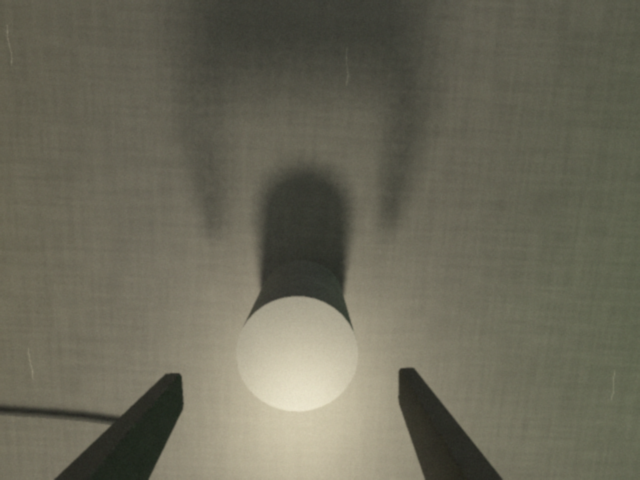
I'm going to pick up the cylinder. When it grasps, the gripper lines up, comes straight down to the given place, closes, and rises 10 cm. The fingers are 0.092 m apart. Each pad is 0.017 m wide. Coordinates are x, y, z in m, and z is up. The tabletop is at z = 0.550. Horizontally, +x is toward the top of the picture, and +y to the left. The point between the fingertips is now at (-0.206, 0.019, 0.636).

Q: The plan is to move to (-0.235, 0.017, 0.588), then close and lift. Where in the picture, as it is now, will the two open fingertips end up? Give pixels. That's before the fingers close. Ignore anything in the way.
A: (219, 390) and (381, 386)

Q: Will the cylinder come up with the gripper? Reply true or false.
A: false

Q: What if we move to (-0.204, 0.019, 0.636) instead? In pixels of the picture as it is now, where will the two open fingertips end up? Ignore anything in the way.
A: (182, 383) and (398, 378)

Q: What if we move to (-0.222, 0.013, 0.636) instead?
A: (198, 423) and (410, 418)

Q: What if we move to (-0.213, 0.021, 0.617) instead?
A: (192, 380) and (384, 376)

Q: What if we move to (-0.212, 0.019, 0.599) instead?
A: (207, 361) and (381, 357)

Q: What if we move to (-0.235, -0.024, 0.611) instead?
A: (289, 414) and (469, 409)

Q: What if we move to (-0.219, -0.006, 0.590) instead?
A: (257, 364) and (422, 360)

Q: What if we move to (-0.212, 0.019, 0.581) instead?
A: (216, 345) and (375, 342)

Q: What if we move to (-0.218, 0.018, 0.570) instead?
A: (222, 347) and (374, 344)
